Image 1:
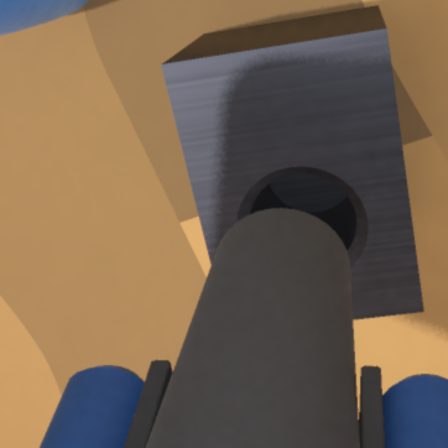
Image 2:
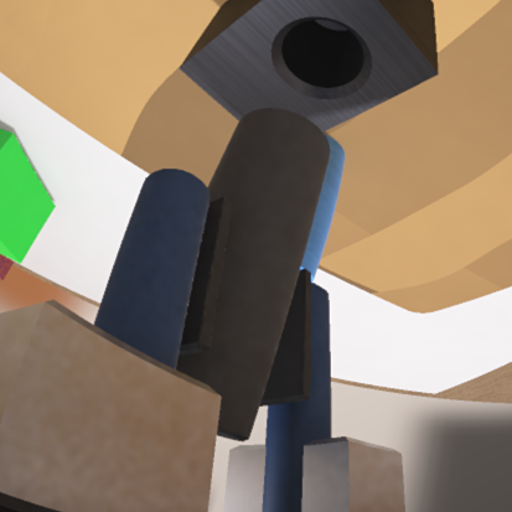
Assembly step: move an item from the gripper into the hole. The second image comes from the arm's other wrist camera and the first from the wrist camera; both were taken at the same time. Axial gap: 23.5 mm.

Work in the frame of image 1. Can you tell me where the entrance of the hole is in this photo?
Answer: [302, 228]
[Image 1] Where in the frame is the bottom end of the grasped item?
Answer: [282, 270]
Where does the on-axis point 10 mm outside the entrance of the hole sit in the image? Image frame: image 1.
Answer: [297, 255]
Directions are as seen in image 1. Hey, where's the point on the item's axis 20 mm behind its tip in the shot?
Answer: [268, 361]
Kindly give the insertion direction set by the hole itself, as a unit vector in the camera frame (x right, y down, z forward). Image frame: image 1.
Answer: [0.05, -0.33, 0.94]
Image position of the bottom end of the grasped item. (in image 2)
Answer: [281, 145]
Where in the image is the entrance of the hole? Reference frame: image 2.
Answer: [320, 60]
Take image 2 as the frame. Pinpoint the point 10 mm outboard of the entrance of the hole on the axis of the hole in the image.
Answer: [312, 89]
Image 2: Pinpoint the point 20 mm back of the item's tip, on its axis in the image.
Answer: [251, 229]
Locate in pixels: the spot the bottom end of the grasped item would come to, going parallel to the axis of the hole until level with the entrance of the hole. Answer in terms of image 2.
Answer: [306, 71]
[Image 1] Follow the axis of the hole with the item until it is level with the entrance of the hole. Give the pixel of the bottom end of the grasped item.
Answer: [295, 203]
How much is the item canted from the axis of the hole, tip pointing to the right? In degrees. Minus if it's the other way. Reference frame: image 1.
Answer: -1.5
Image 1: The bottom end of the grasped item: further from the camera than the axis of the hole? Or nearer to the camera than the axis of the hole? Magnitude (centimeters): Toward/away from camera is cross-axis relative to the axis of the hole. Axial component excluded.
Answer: 0.46 cm nearer
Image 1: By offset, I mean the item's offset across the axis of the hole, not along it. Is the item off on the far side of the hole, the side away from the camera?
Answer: No
